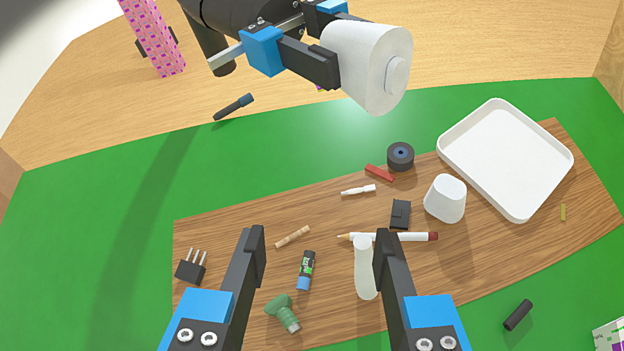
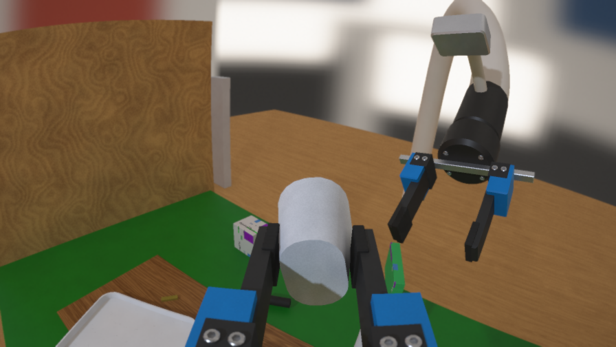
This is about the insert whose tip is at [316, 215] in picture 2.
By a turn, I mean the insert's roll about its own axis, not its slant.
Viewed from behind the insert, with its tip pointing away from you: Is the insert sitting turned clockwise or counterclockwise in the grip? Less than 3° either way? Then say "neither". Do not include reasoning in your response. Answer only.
Counterclockwise

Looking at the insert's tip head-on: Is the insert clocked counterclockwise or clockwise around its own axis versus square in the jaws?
Clockwise
